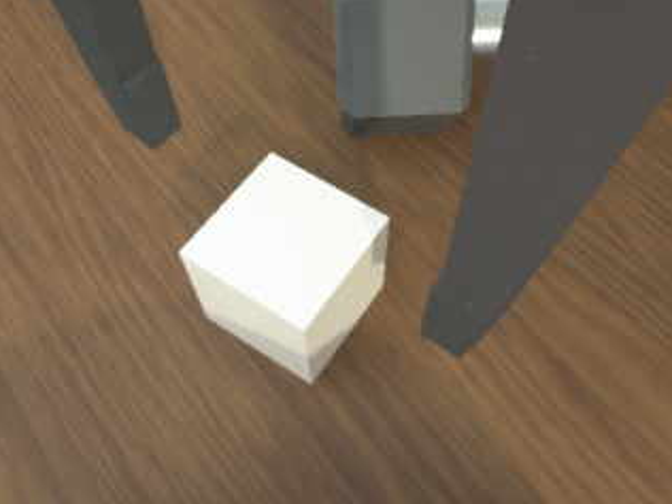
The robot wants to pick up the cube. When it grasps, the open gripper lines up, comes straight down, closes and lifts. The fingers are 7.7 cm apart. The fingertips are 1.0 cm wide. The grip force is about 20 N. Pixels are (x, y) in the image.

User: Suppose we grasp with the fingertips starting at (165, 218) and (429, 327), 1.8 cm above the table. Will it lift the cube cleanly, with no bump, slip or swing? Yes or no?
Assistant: Yes
